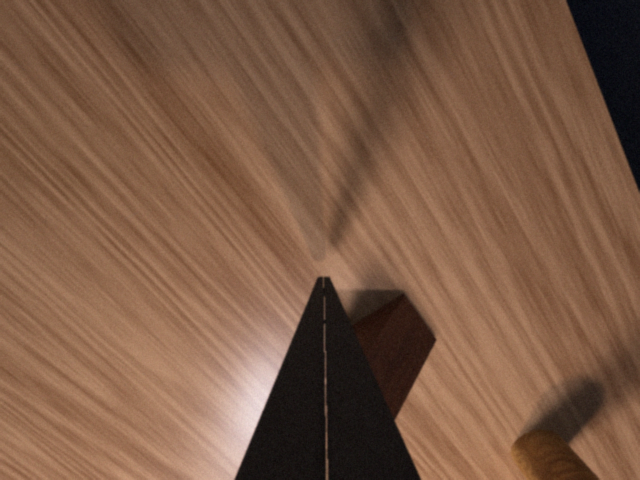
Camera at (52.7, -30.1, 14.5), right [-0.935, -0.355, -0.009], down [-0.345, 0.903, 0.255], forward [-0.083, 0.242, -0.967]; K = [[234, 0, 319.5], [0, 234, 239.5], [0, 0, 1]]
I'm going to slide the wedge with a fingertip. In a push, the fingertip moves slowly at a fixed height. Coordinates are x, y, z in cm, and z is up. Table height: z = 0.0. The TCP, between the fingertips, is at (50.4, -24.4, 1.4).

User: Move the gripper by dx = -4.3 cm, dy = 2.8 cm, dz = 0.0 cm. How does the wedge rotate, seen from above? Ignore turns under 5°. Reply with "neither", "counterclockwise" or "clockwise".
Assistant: neither

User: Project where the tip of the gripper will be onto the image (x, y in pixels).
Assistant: (370, 339)

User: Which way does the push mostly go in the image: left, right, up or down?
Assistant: down

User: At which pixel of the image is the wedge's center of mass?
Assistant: (382, 355)

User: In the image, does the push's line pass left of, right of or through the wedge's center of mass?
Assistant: Through it
